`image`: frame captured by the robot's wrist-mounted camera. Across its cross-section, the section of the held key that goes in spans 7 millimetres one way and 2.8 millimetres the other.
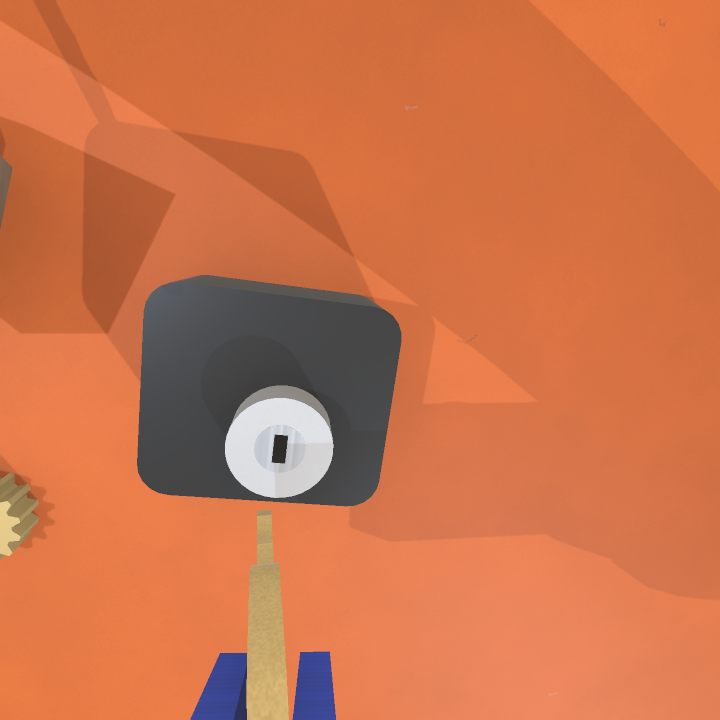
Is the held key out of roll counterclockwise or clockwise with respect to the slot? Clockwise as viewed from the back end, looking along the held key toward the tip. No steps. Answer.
counterclockwise
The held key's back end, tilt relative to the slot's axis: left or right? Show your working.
Tip at [264, 514]
30 mm back along its center line: [267, 620]
If it were straight, that would be at [248, 624]
The difference has a component of 17.4 px right
At about 6.9 px/mm, that's 17.4 / 6.9 = 2.5 mm
Its back end leans asin(2.5 / 30) = 5° that way, so its tip points left
=> right
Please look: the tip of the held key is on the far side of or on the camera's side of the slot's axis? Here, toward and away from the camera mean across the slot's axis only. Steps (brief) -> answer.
Tip at [264, 514], slot at [279, 449]
Gap along the axis ≈ 23.5 mm
Pushed straight in, it lands at [271, 465]
Its miss has a component of 16.7 px away from the camera
Scale that way ≈ 3.65 px/mm
Offset = 16.7 / 3.65 = 4.6 mm
=> far side
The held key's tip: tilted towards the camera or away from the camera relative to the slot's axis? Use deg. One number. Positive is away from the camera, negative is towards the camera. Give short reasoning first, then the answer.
If it were straight, the held key would be seen about 31° from end-on
It's seen about 30° from end-on
Its back end leans 31 - 30 = 1° towards the camera, so its tip points away from the camera
=> +1
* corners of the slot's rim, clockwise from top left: [274, 434], [288, 435], [285, 463], [271, 462]
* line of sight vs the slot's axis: 24 degrees
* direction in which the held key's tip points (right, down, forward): [-0.21, -0.21, 0.96]
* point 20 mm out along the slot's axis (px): [275, 487]
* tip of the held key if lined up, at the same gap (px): [274, 495]
